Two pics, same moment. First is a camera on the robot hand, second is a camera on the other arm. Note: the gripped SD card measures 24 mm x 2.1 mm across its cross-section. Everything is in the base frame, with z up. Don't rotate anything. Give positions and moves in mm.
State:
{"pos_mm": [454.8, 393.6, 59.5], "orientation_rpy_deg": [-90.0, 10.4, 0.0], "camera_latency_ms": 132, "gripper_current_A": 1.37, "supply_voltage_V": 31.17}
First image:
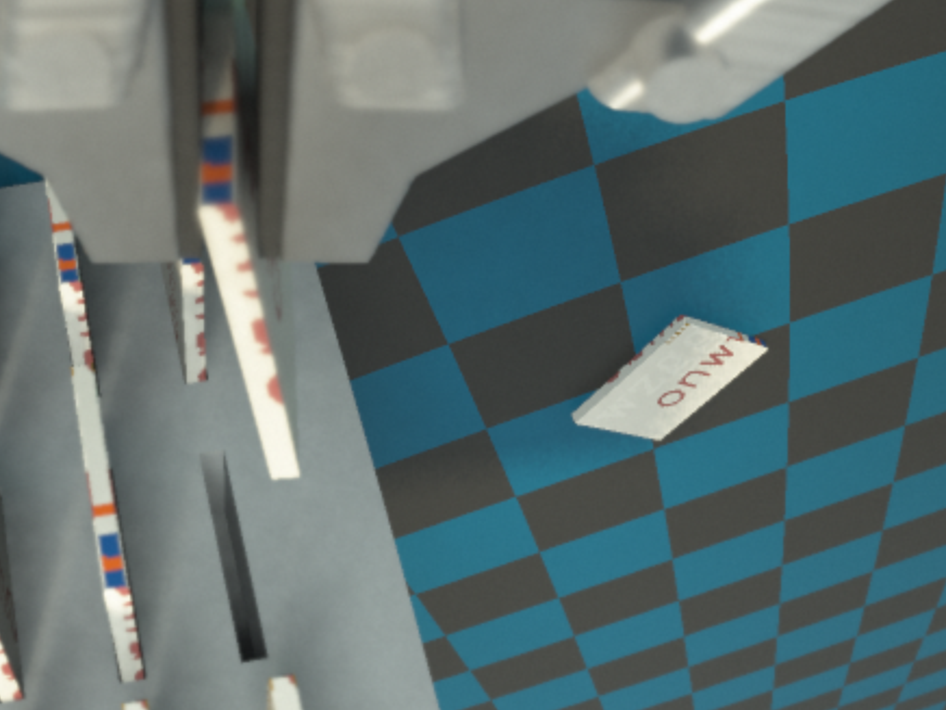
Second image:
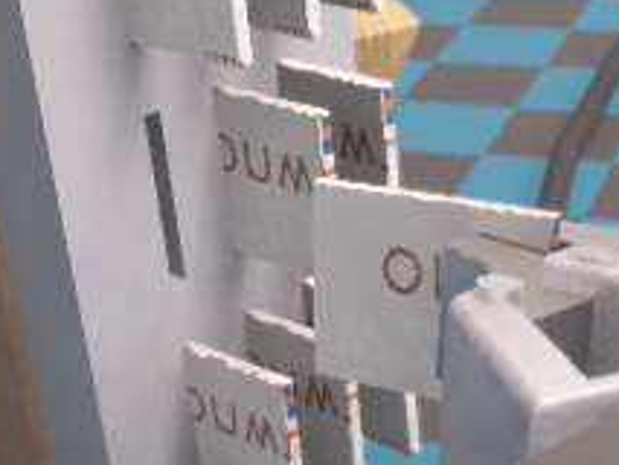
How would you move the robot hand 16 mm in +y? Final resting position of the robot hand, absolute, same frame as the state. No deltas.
[454.8, 409.6, 59.5]
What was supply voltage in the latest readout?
31.17 V
